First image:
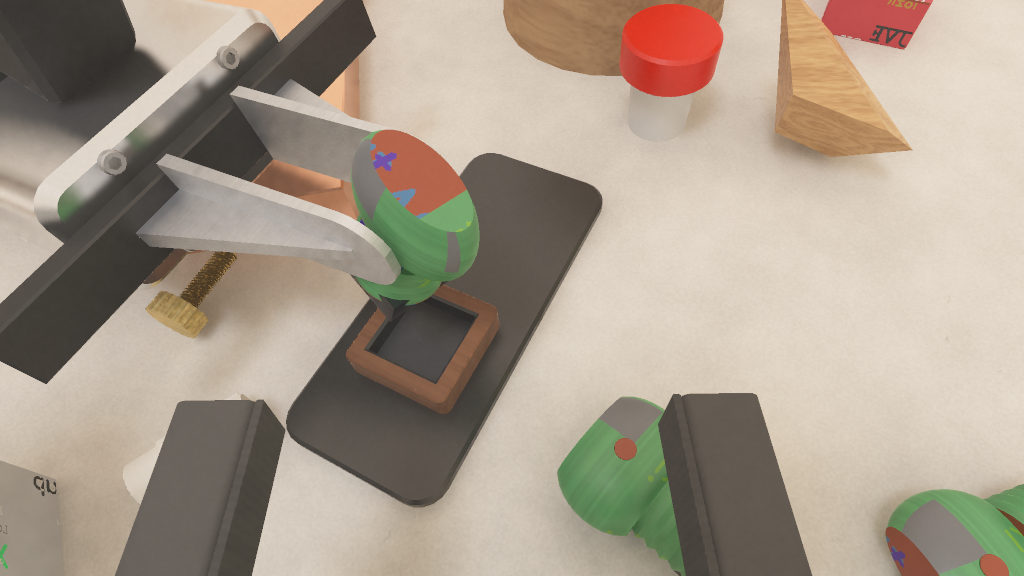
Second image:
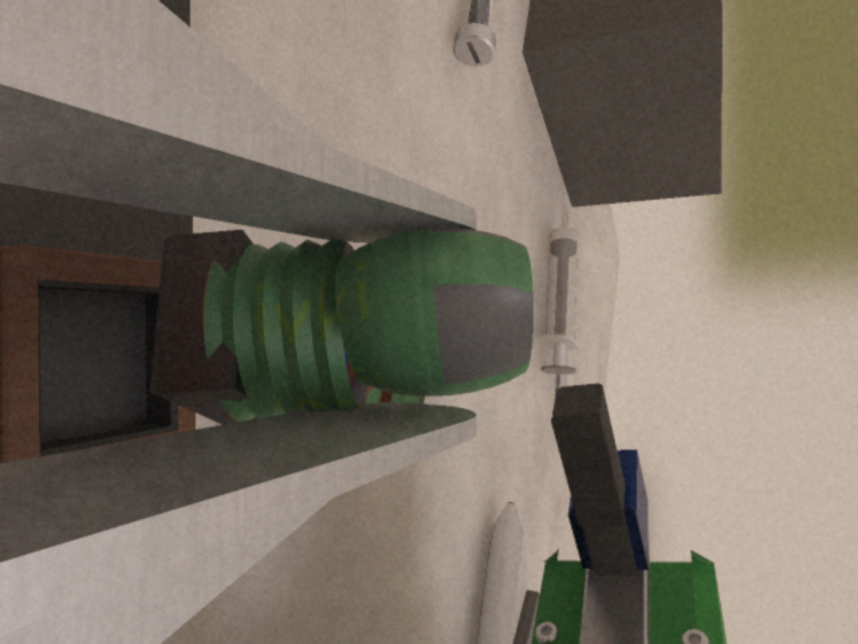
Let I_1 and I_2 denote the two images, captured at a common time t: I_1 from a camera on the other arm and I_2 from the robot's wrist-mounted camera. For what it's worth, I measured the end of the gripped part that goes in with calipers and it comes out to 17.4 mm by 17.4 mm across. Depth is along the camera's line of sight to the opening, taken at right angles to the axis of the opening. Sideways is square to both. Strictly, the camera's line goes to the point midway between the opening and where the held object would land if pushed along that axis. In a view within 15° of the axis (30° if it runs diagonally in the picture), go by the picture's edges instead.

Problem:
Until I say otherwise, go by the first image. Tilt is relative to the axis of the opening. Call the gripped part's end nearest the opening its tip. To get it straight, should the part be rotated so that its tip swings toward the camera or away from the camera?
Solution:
Toward the camera

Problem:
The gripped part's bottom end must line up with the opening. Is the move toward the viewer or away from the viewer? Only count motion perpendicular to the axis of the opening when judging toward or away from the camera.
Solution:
toward

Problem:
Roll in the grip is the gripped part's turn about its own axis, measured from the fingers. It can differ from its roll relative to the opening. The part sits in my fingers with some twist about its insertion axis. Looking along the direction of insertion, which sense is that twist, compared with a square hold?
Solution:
Clockwise

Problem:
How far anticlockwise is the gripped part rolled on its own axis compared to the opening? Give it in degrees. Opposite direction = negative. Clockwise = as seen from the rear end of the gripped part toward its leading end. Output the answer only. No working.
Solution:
-18

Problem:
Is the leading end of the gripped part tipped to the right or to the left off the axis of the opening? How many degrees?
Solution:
left, 16°

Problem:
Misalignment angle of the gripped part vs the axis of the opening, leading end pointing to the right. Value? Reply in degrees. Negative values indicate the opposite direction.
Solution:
-16
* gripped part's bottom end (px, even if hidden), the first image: (395, 273)
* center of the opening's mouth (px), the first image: (422, 331)
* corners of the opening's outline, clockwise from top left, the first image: (410, 287), (475, 315), (435, 380), (367, 348)
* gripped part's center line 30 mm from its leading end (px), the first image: (415, 204)
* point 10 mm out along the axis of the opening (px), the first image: (413, 311)
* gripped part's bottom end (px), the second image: (191, 337)
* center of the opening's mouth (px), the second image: (115, 363)
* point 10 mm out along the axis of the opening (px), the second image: (171, 364)
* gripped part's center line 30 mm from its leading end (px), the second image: (450, 318)
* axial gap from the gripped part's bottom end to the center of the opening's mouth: 18 mm
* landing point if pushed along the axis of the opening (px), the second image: (81, 338)
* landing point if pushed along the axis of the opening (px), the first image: (412, 313)

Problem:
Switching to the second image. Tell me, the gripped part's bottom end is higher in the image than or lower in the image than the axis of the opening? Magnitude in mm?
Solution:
higher, 3 mm
